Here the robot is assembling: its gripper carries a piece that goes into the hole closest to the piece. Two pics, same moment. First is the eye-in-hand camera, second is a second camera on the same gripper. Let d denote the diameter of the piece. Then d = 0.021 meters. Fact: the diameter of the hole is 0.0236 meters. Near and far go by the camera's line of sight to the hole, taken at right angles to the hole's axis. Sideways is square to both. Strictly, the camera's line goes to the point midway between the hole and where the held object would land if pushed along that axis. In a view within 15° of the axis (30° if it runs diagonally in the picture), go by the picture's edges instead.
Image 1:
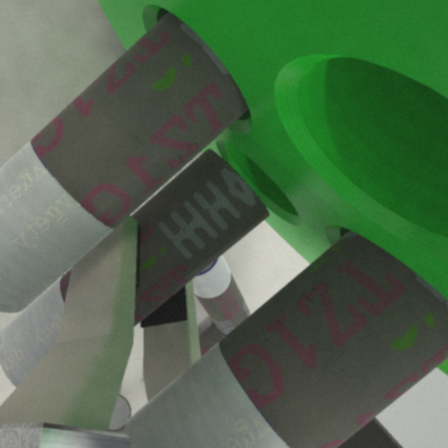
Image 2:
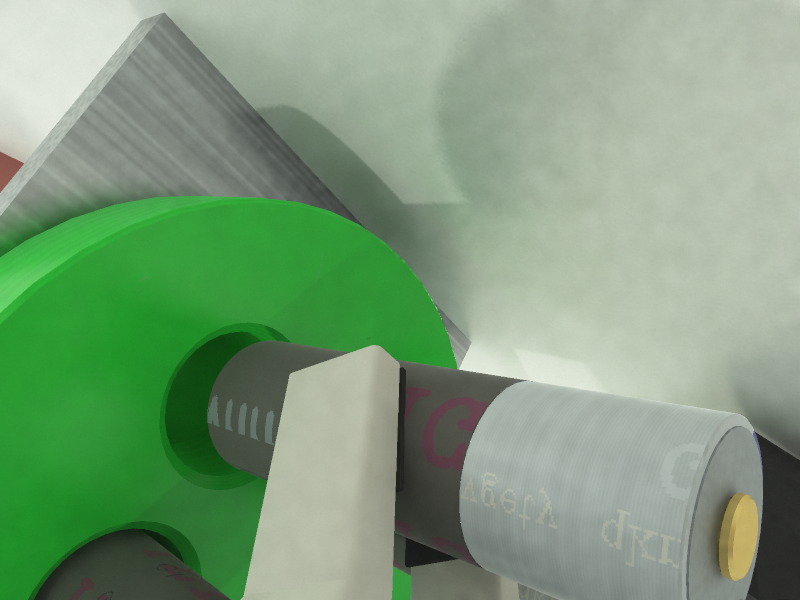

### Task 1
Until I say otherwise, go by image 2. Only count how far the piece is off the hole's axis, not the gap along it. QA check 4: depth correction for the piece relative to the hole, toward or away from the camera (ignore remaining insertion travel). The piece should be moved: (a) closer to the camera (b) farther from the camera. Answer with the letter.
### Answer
a

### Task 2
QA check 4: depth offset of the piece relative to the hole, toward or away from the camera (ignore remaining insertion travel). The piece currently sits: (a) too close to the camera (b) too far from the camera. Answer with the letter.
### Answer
b

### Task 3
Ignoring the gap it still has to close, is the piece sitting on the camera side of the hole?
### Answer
No

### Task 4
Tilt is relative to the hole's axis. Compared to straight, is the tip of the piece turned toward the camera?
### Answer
No

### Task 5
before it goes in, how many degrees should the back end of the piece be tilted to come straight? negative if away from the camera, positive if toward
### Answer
-2°

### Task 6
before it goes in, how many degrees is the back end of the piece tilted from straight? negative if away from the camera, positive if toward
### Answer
+2°

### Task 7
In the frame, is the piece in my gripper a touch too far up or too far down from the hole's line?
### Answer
up

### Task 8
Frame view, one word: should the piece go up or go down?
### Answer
down

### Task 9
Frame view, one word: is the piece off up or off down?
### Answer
up

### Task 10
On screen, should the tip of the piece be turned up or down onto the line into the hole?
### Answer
up

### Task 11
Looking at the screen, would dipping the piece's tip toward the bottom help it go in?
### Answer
No

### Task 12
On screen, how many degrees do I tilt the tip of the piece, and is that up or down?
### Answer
4°, up
